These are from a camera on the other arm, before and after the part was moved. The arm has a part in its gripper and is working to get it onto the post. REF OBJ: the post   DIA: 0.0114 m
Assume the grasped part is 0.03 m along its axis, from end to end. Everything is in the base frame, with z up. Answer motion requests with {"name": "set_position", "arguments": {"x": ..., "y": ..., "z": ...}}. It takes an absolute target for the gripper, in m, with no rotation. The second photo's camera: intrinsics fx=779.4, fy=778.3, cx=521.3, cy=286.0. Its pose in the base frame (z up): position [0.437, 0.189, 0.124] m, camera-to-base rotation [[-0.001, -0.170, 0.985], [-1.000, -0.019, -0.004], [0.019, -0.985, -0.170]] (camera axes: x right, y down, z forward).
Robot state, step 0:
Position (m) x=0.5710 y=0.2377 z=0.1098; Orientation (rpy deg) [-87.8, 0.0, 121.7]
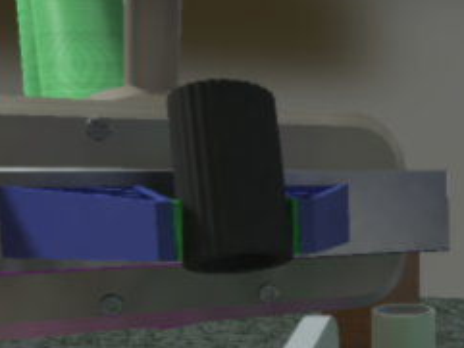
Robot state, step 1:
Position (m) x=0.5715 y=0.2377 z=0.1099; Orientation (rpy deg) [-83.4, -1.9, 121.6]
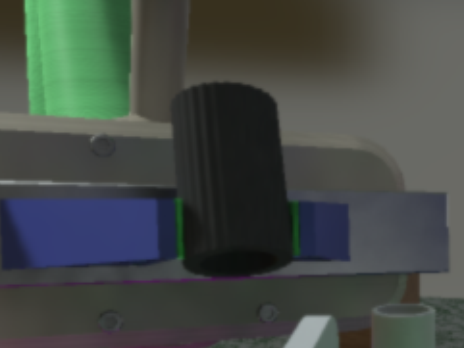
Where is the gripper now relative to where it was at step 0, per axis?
x=0.0005 y=0.0000 z=0.0001
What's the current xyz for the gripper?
x=0.5715 y=0.2377 z=0.1099
